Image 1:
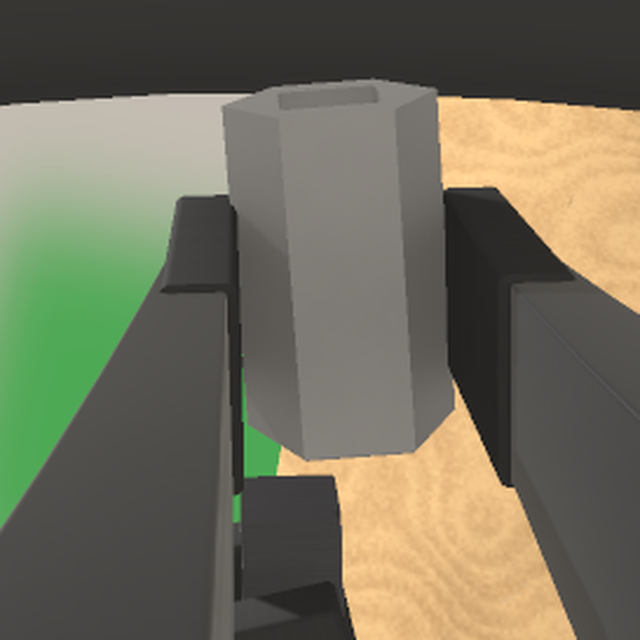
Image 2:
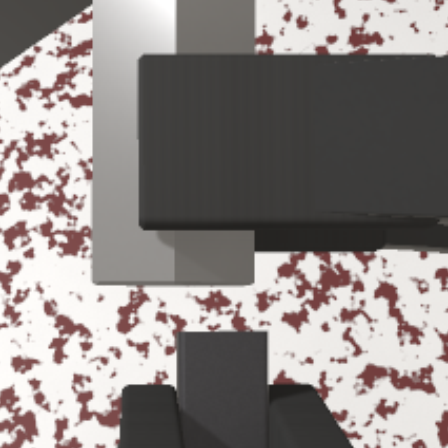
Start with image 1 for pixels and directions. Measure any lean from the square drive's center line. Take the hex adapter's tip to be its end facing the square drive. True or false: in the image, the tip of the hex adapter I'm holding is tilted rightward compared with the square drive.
True
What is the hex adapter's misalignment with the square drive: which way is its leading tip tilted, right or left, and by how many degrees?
Right, 3 degrees
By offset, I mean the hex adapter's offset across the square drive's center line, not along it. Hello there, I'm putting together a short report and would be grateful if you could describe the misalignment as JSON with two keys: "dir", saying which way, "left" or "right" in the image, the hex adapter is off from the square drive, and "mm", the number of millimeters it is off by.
{"dir": "right", "mm": 6}
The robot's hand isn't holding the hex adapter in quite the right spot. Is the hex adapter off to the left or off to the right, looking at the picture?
It's off to the right.
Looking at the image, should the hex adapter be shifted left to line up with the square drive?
Yes
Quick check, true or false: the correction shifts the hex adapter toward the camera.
True
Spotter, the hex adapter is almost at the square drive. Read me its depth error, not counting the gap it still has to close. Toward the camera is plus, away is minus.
-6 mm
